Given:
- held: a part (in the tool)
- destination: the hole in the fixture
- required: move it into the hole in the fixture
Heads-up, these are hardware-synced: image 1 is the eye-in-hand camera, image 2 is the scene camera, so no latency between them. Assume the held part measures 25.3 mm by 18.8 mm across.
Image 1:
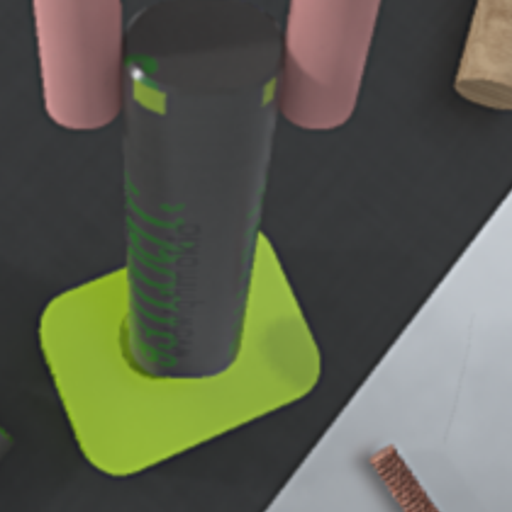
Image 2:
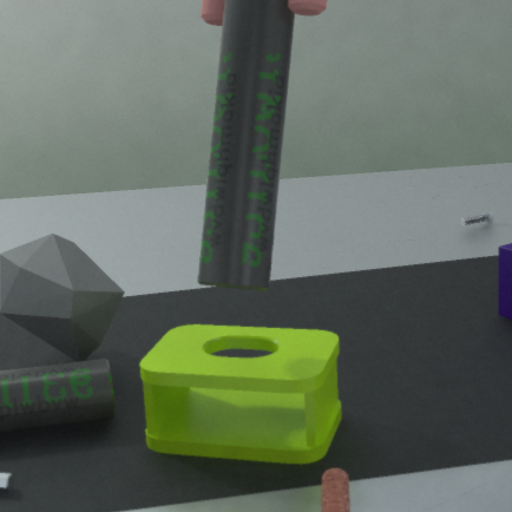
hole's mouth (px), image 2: (241, 346)
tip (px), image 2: (232, 287)
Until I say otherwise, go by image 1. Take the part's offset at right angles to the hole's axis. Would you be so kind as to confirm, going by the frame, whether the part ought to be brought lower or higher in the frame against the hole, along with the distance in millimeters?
Higher, 3 mm
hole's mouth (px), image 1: (172, 333)
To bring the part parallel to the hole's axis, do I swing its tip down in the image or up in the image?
up
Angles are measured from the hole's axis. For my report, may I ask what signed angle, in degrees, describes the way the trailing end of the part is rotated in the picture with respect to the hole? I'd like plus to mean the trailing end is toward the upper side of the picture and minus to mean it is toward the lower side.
+20.0°
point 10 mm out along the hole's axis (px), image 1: (177, 329)
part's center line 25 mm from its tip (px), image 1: (188, 290)
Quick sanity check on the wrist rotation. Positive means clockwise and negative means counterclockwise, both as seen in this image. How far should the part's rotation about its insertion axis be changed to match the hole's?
-24.0°
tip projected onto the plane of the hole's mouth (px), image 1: (174, 345)
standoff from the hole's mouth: 22 mm
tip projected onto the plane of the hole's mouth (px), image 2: (236, 349)
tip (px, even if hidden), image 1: (185, 339)
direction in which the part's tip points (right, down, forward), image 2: [-0.10, 0.99, -0.05]
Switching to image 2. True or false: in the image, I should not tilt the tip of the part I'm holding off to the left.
True
